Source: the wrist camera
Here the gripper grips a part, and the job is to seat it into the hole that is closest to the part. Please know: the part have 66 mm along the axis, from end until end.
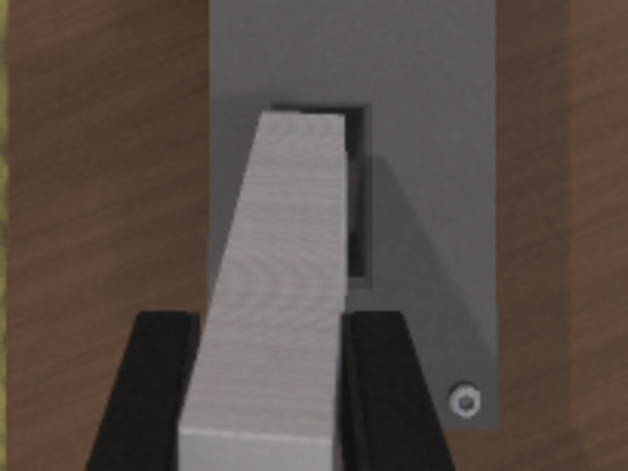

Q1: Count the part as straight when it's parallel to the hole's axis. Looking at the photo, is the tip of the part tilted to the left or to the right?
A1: To the right.
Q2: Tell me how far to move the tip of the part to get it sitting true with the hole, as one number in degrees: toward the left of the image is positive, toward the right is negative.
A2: 6°
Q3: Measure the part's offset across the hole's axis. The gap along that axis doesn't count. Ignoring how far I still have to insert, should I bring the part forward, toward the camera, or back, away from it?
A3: I should bring it back.
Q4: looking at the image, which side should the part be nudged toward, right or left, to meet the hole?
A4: right
